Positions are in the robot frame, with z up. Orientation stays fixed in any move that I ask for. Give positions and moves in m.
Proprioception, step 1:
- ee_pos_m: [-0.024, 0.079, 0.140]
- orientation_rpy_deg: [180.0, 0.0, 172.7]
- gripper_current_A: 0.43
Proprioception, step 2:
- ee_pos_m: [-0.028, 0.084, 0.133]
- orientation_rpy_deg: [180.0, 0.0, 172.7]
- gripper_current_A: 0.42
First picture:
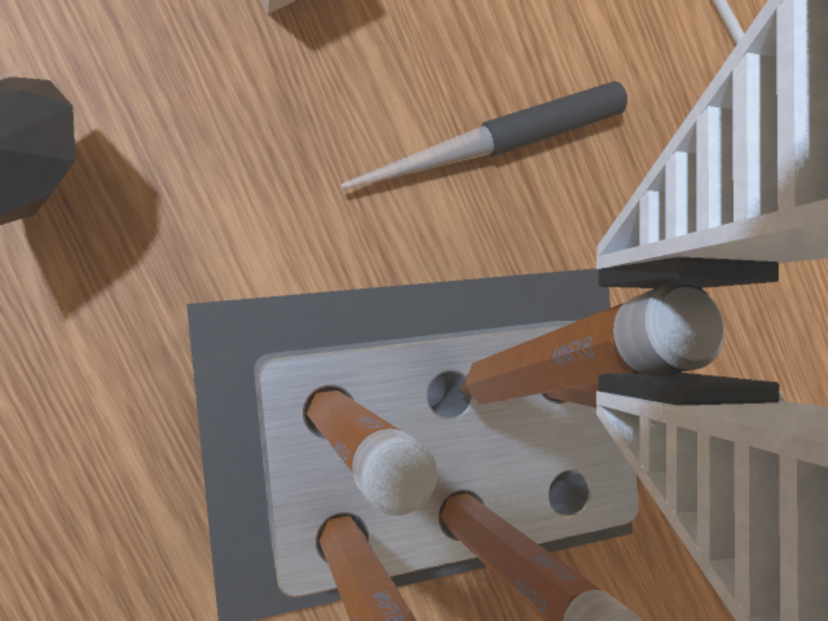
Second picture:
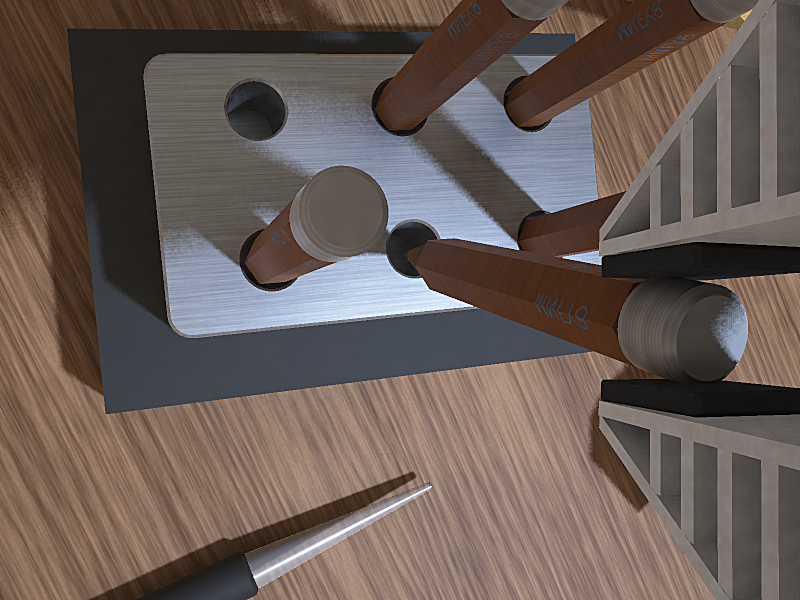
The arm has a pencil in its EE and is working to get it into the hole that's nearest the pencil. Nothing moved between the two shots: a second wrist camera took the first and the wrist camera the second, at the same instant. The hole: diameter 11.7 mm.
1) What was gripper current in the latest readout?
0.42 A
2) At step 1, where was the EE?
[-0.024, 0.079, 0.140]
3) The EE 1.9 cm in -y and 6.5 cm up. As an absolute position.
[-0.028, 0.065, 0.198]
